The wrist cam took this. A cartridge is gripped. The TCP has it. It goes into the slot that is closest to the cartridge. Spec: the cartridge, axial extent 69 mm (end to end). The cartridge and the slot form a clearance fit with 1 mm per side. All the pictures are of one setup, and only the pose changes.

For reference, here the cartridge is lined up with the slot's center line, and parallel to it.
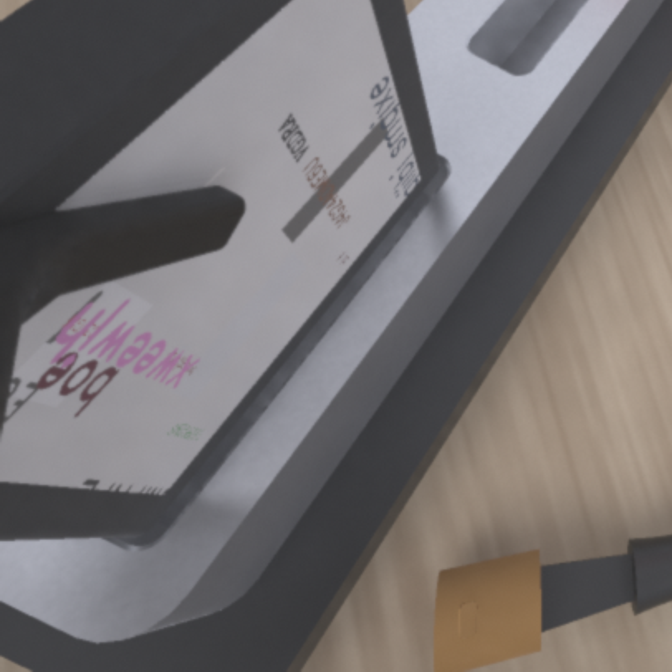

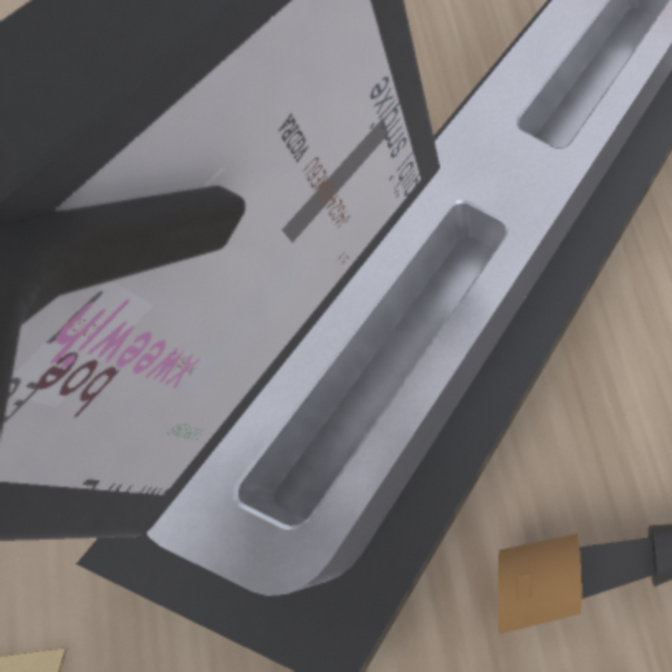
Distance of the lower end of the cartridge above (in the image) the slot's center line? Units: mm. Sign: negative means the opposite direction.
-2.1

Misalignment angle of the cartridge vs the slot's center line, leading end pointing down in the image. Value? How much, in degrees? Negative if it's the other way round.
0

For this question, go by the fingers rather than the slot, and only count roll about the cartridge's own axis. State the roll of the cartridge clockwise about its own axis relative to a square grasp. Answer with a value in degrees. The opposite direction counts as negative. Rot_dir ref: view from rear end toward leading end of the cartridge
0

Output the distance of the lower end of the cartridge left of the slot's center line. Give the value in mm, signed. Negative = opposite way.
8.6
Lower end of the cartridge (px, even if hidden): (284, 307)

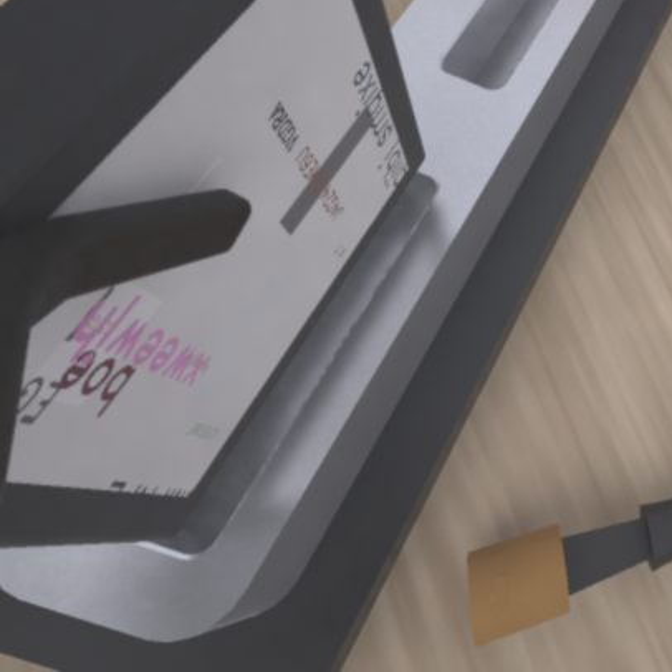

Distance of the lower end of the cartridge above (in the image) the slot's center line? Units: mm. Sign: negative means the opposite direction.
0.7

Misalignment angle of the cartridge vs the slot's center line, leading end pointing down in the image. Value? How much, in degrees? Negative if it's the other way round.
0

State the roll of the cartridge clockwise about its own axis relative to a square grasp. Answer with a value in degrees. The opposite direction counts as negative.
-6

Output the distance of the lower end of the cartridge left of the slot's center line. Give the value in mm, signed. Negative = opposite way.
-0.2
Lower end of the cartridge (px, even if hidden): (284, 306)

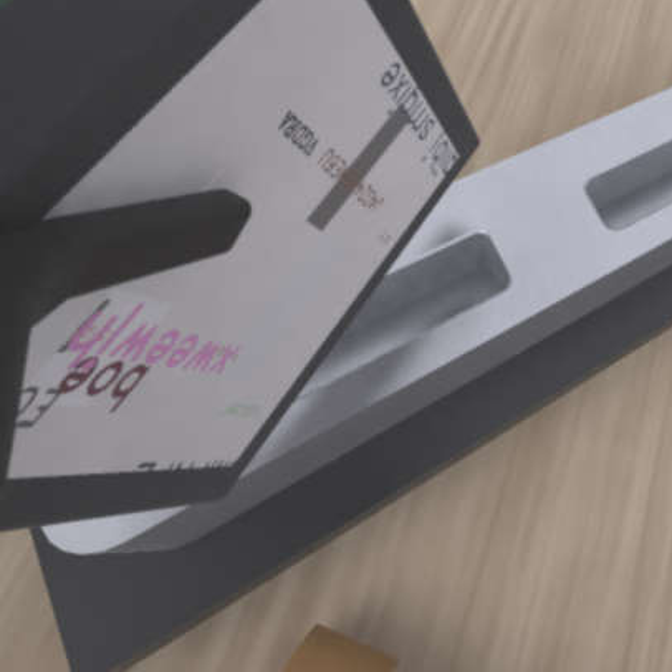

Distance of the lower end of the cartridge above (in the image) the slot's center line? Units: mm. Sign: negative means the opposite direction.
3.5

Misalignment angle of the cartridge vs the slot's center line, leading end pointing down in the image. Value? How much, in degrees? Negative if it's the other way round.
-5

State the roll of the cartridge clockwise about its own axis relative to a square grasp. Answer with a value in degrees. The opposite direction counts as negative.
0

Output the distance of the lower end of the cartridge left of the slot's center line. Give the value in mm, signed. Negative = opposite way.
-4.2
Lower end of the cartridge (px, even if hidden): (337, 284)

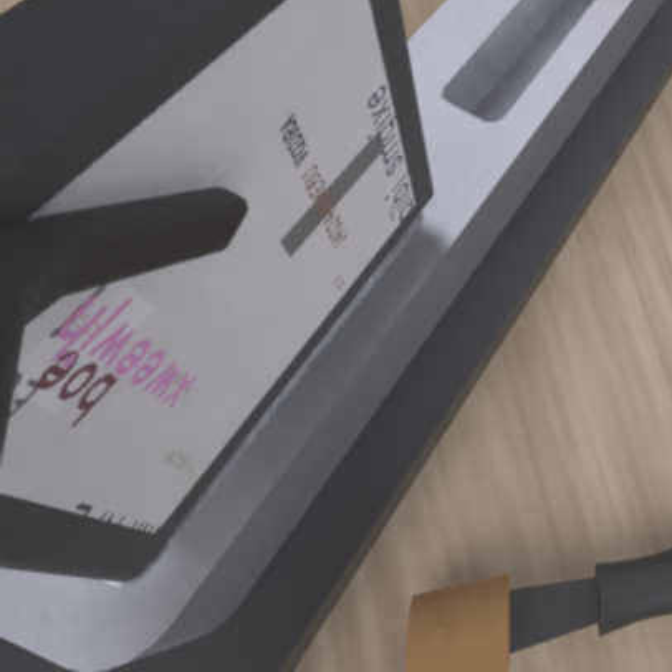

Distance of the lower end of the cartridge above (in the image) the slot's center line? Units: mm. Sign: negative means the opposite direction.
-0.2

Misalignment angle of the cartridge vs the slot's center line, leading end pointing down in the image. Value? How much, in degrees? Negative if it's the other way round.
5

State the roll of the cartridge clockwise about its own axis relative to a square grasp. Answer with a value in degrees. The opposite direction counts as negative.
-2

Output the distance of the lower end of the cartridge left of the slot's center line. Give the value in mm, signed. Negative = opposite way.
-5.2
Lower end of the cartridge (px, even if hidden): (277, 338)

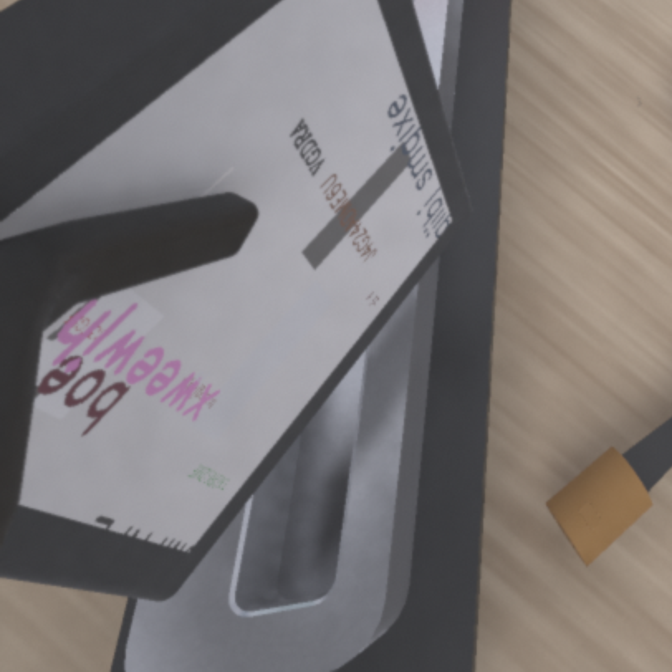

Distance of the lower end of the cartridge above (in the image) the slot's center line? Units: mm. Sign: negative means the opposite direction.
0.8

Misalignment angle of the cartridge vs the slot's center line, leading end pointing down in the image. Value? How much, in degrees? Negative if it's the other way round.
7

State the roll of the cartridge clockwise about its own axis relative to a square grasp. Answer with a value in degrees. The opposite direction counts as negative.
0

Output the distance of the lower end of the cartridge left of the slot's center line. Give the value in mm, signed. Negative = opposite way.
-3.9
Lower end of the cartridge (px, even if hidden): (317, 356)
